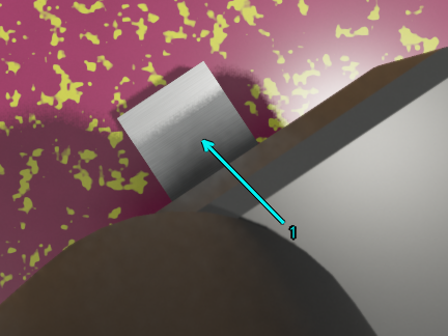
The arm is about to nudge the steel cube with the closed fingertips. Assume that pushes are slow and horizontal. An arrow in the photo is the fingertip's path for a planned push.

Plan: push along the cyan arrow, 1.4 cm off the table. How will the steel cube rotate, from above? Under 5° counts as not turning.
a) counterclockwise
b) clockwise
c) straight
c
